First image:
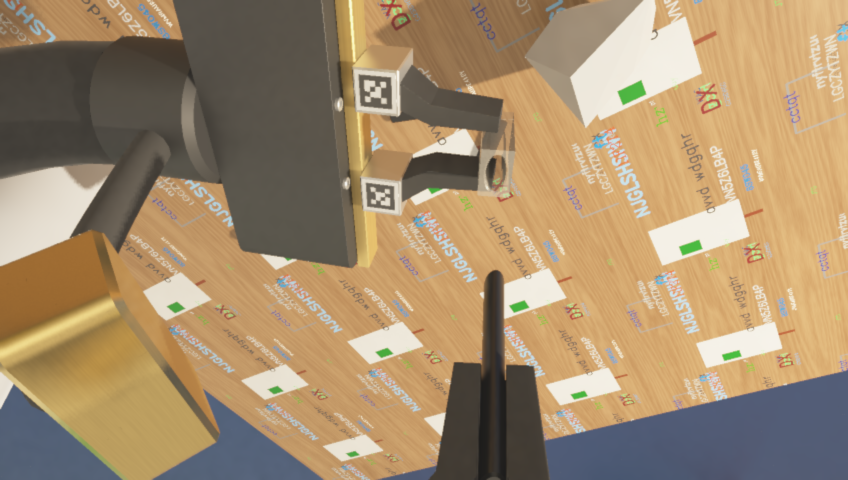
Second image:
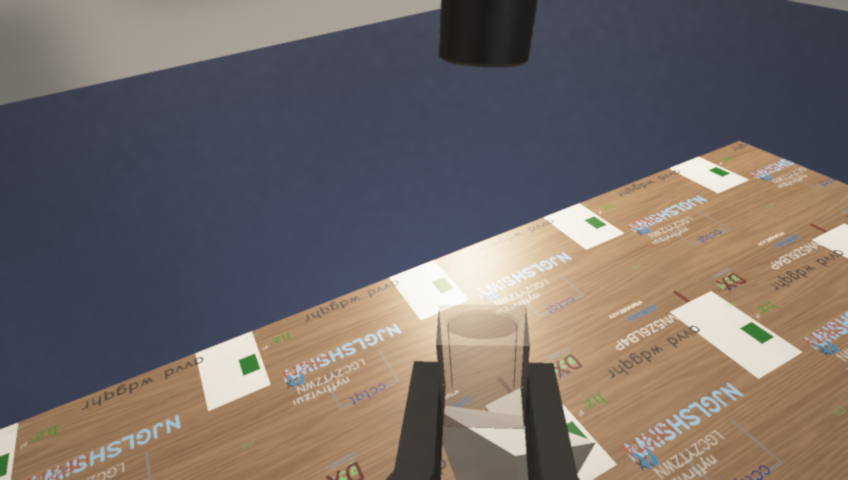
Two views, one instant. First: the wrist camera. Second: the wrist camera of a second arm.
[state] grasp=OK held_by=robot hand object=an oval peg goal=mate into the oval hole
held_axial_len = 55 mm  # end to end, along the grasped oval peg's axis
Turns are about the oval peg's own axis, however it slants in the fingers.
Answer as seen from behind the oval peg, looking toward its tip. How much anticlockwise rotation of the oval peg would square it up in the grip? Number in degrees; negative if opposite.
5.0
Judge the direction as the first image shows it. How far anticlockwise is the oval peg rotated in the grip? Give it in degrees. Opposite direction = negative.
-5.0
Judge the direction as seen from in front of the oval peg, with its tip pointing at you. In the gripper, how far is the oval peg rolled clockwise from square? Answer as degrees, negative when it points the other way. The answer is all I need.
-5.0
